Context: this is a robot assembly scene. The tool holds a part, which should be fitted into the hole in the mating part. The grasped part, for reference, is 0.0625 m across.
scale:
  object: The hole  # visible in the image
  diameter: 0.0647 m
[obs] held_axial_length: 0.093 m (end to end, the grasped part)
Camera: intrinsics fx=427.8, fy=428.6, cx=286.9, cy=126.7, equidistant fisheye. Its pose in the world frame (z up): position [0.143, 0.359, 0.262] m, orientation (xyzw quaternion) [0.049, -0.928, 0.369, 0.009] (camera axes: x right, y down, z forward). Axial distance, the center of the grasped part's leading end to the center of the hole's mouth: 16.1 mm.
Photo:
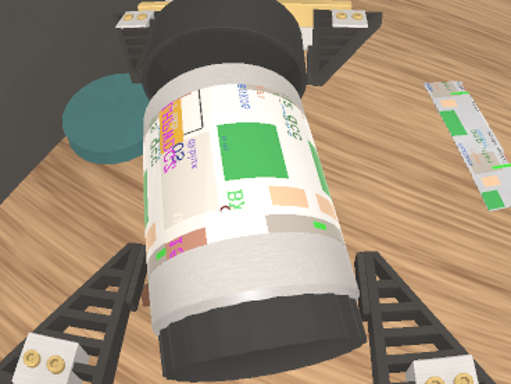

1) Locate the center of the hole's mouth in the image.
x=223, y=87

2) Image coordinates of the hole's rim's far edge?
x=222, y=129

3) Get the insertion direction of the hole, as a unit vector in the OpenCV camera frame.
[-0.06, -0.84, 0.54]

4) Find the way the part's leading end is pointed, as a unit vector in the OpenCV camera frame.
[-0.21, -0.76, 0.61]

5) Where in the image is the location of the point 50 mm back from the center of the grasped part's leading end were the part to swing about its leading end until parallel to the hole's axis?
x=222, y=243

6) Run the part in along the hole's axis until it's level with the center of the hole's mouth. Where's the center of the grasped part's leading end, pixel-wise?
x=224, y=87

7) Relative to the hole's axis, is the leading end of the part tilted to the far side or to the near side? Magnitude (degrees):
Far side, 7°

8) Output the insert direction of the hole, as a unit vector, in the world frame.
[0.16, -0.97, 0.18]

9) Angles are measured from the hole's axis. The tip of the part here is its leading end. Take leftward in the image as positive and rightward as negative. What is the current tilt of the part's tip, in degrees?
7°

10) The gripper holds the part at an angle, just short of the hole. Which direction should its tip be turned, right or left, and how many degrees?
Right, 7 degrees

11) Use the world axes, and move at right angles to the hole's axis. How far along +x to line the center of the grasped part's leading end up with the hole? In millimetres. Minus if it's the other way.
0

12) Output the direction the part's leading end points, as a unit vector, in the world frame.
[0.29, -0.95, 0.07]
